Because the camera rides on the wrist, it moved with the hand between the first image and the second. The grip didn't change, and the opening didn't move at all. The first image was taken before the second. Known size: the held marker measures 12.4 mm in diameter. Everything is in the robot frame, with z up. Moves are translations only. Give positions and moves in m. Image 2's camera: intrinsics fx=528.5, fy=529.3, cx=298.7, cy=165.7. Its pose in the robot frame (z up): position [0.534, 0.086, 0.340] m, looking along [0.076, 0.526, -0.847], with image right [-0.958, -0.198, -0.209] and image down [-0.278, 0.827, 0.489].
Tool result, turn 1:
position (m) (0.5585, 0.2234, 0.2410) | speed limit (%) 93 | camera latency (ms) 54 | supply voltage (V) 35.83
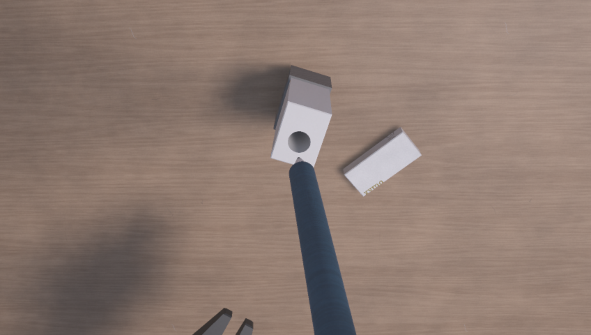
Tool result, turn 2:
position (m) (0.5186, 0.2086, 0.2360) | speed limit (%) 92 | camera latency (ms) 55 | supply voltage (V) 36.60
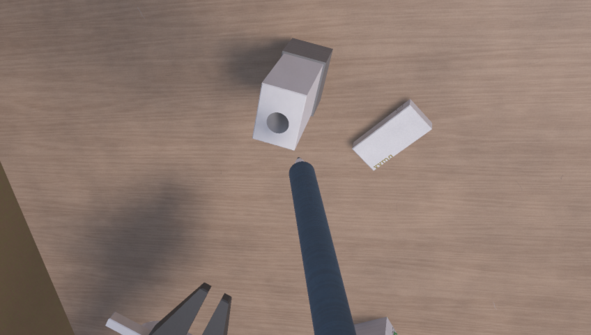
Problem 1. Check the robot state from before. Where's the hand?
(0.5186, 0.2086, 0.2360)
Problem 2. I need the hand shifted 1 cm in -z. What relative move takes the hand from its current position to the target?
(0.0000, 0.0000, -0.0100)
